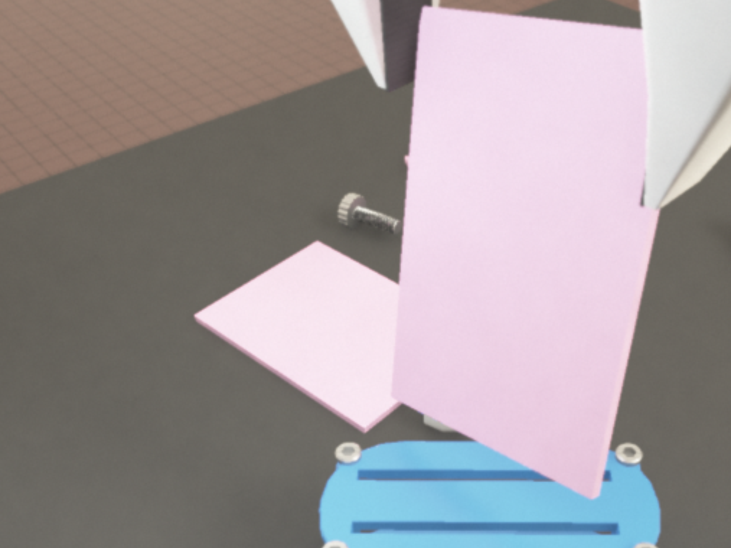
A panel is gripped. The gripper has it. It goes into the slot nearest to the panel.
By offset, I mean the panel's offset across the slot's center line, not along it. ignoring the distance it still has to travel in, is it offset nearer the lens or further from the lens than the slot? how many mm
nearer the lens, 2 mm
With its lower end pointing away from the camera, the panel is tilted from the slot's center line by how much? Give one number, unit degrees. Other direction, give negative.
-20.9
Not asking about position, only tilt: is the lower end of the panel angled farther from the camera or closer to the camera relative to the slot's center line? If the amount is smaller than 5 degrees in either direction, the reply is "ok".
Closer
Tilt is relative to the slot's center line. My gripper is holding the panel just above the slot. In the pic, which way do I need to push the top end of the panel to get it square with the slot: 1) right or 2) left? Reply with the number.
2
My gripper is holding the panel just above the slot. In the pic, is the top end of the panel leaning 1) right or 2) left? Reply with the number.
1
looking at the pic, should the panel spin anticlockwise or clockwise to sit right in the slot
anticlockwise
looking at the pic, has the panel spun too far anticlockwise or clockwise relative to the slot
clockwise
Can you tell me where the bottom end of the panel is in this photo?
(485, 442)
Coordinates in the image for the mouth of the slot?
(483, 475)
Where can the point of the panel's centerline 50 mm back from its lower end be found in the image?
(514, 229)
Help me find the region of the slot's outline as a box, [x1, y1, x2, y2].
[356, 469, 612, 481]
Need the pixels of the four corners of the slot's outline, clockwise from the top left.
(358, 469), (610, 470), (612, 481), (356, 480)
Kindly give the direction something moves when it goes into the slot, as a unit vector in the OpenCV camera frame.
[0.01, 0.68, 0.73]
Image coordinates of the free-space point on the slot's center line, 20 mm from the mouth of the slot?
(485, 420)
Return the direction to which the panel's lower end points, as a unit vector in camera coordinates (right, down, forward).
[-0.10, 0.89, 0.44]
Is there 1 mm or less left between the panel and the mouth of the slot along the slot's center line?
No
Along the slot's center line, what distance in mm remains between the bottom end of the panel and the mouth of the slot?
15 mm
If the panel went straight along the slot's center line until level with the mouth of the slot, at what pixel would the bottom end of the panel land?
(484, 482)
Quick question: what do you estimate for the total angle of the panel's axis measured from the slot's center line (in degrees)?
21.6 degrees
